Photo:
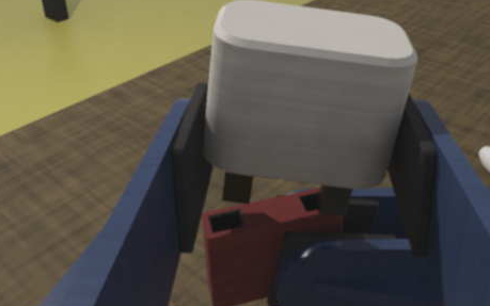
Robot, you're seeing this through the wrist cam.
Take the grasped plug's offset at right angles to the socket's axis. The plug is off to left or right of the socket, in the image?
Right
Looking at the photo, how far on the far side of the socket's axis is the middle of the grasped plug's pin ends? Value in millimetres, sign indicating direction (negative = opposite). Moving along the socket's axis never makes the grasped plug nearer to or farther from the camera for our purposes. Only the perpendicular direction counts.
0
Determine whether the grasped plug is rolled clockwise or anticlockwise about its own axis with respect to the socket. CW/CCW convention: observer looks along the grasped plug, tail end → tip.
Clockwise
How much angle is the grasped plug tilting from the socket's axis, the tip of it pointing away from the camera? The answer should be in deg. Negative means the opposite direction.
-2
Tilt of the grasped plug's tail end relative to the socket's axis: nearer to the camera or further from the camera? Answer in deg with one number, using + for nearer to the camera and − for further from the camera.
-2
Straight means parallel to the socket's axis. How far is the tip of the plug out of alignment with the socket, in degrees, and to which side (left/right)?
8 degrees, left
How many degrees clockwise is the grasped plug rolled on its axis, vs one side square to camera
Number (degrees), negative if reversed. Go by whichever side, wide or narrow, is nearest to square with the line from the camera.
-6
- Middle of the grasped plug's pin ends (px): (283, 204)
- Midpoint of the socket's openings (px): (273, 210)
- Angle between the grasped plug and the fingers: 86°
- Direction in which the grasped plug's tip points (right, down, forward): [-0.13, 0.90, 0.41]
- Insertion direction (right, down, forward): [0.01, 0.90, 0.44]
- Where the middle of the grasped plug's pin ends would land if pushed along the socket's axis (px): (283, 211)
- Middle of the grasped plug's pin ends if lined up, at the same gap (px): (273, 203)
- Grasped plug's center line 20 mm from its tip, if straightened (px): (283, 133)
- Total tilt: 8°
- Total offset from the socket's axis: 2 mm
